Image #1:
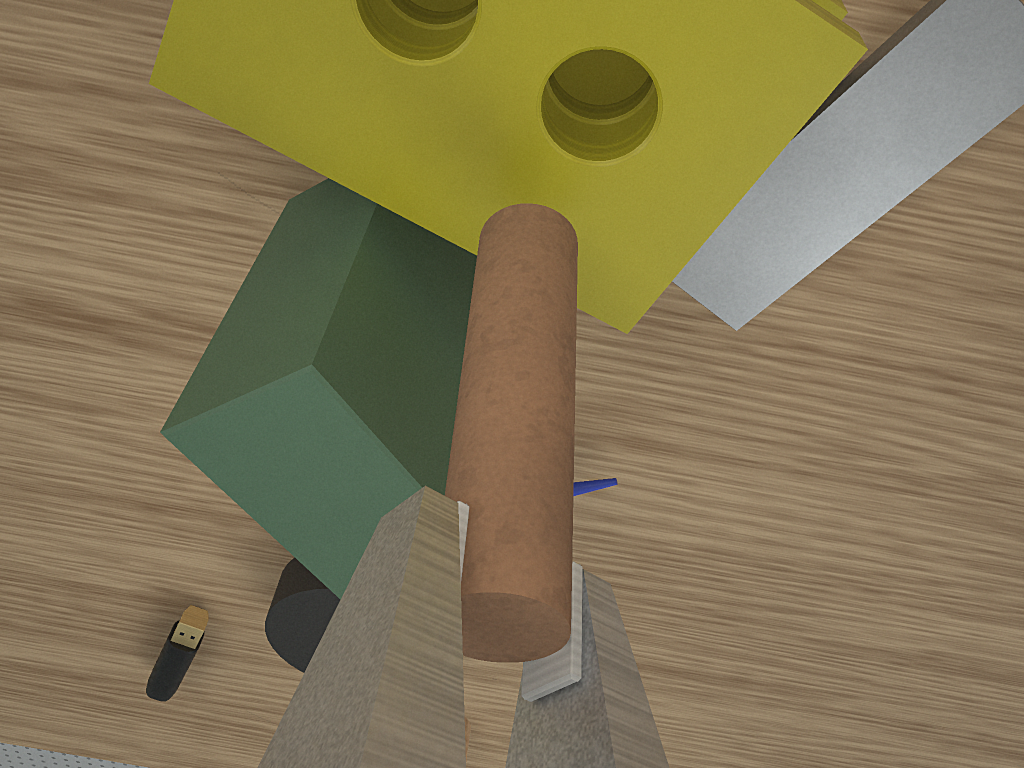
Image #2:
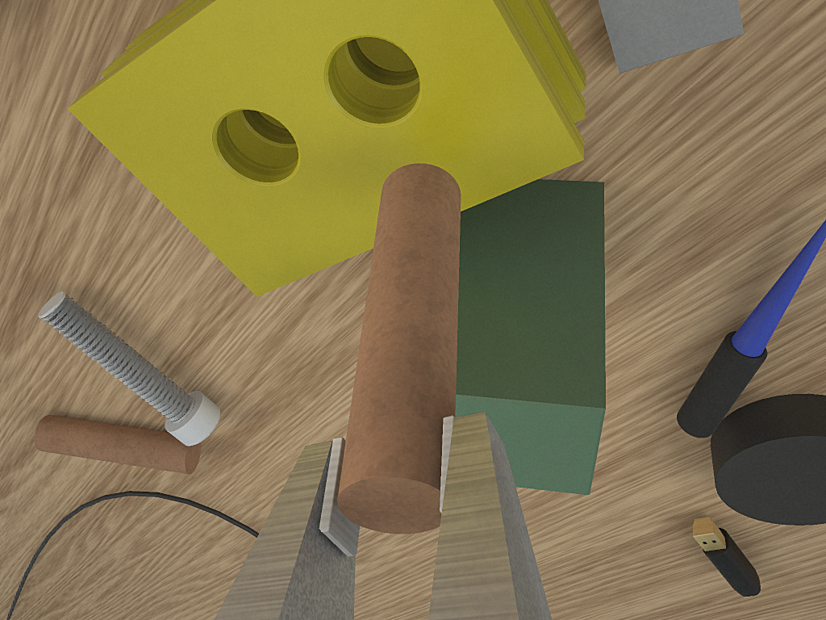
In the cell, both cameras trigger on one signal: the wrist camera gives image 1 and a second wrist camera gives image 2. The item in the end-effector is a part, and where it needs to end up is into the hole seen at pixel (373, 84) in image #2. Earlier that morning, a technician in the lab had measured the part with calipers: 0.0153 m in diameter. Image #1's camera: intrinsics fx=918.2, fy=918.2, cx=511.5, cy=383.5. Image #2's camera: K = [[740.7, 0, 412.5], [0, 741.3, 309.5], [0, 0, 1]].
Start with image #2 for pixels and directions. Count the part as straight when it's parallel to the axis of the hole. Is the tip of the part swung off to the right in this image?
No.
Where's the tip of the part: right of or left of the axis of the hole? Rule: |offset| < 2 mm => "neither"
right
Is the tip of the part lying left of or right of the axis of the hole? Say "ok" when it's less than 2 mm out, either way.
right
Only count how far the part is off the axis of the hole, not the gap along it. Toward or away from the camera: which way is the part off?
Away from the camera
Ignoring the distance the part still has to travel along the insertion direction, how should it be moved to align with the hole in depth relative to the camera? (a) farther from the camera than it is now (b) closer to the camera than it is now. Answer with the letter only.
b
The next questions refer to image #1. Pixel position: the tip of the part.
(528, 244)
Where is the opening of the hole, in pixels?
(599, 109)
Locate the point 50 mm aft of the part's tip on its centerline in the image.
(508, 509)
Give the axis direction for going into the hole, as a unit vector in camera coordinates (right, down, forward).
[0.09, -0.65, 0.76]
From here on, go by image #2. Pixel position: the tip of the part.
(421, 196)
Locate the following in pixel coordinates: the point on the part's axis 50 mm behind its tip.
(403, 410)
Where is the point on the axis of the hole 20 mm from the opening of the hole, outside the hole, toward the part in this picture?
(348, 142)
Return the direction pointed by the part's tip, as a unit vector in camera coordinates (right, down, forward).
[0.06, -0.73, 0.68]
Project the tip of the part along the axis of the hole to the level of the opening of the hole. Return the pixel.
(430, 163)
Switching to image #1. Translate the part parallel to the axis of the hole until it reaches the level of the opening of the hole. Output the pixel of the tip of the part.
(533, 207)
